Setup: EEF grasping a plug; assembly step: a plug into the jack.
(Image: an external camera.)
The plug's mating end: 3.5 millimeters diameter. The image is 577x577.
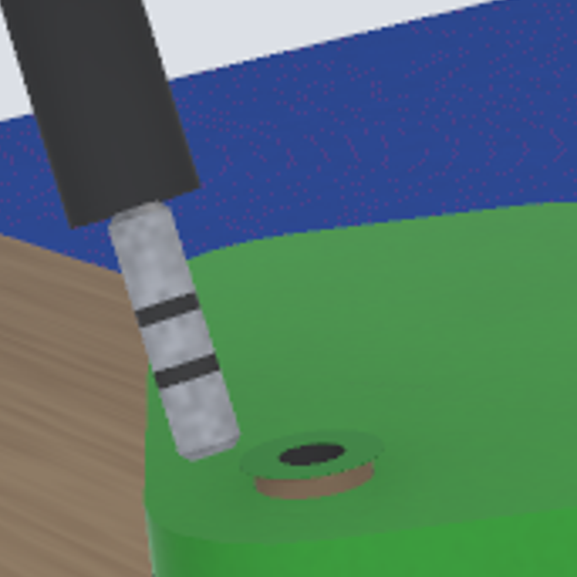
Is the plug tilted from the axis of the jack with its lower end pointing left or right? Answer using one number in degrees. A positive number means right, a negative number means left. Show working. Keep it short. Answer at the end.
Lower end at (212, 453)
20 mm back along its center line: (103, 103)
If it were straight, that would be at (168, 97)
The difference has a component of 68.4 px left
At about 18.65 px/mm, that's 68.4 / 18.65 = 3.7 mm
Its rear end leans asin(3.7 / 20) = 11° that way, so its lower end points right
Answer: 11
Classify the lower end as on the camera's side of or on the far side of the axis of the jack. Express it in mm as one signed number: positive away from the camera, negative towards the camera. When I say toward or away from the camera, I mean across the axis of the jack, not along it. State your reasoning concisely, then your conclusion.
Lower end at (212, 453), jack at (311, 454)
Gap along the axis ≈ 1.9 mm
Pushed straight in, it lands at (216, 487)
Its miss has a component of 19.4 px towards the camera
Scale that way ≈ 5.71 px/mm
Offset = 19.4 / 5.71 = 3.4 mm
Answer: -3.4
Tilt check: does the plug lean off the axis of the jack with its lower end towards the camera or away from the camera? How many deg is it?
towards, 15°
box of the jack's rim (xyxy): [278, 443, 345, 466]
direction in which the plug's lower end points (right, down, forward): [0.31, 0.95, -0.07]
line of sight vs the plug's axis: 88°
